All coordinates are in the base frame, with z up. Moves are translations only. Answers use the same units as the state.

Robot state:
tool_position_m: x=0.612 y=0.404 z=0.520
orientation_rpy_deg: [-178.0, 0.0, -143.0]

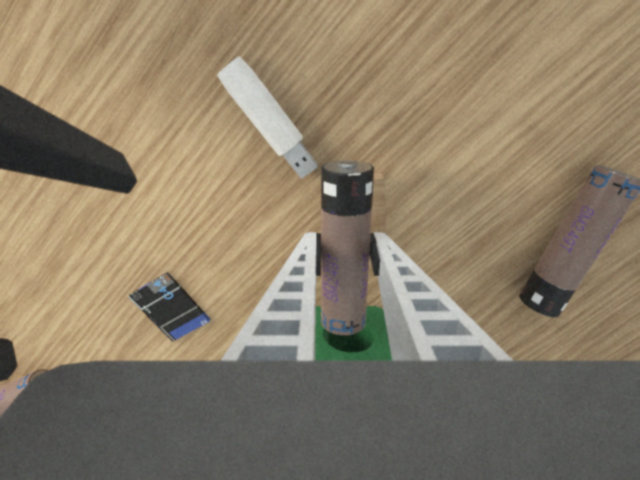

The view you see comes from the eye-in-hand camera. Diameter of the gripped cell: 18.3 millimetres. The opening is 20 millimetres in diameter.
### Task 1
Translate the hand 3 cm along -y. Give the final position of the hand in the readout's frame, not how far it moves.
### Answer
x=0.612 y=0.374 z=0.520
